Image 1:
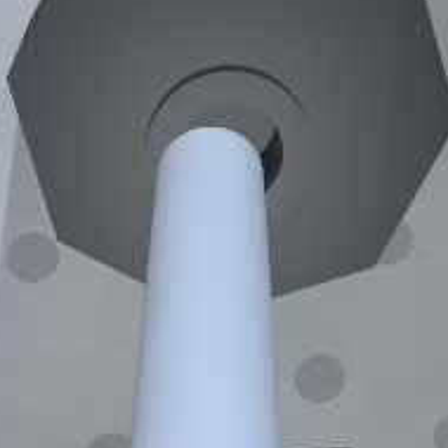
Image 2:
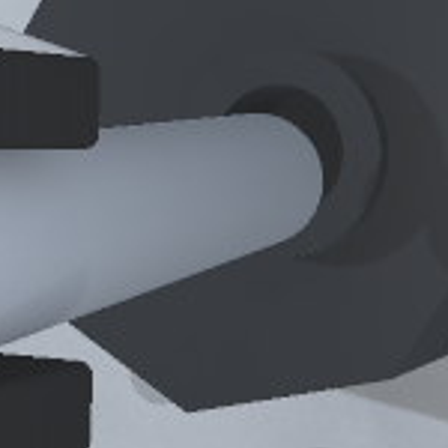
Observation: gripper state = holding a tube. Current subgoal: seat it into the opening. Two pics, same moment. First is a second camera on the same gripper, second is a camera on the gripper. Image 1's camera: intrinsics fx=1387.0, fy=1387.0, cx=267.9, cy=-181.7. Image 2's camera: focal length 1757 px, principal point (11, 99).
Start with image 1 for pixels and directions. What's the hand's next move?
Tilt the tube's rear end 3° right and 5° toward the camera, pivoting on its tip. Shift the tube 3.6 mm right. Then slide it straight in.
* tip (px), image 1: (210, 176)
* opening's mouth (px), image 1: (229, 153)
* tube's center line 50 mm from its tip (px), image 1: (207, 349)
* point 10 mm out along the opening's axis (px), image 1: (232, 174)
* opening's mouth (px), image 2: (277, 151)
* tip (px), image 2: (257, 179)
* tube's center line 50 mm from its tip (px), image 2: (131, 208)
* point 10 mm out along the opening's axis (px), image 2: (251, 152)
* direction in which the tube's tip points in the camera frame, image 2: [0.39, -0.02, 0.92]
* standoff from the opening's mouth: 9.1 mm
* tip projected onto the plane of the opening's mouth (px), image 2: (280, 178)
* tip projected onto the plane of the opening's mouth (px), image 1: (208, 157)
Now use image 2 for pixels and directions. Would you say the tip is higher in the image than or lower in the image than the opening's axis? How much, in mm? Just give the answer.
lower, 3.6 mm
